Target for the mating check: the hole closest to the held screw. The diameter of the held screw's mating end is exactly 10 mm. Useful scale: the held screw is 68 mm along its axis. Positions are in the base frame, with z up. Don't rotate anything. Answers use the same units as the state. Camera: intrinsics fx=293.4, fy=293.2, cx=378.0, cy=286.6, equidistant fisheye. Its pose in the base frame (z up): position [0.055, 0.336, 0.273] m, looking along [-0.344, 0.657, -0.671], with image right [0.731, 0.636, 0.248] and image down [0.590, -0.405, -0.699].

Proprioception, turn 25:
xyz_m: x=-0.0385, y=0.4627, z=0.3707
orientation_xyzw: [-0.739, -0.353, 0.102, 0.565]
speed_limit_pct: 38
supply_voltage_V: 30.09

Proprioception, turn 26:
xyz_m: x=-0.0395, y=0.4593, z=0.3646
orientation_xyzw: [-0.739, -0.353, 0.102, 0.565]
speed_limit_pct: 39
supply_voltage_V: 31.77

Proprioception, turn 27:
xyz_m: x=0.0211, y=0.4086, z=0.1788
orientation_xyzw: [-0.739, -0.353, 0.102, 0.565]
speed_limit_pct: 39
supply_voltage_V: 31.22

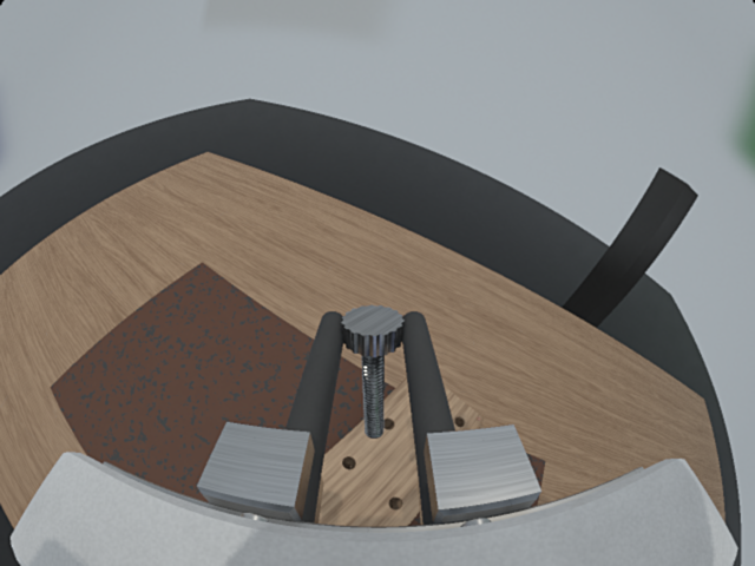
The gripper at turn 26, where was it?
x=-0.0395, y=0.4593, z=0.3646
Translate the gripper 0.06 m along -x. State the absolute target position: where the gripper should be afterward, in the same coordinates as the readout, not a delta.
x=-0.0389, y=0.4086, z=0.1788
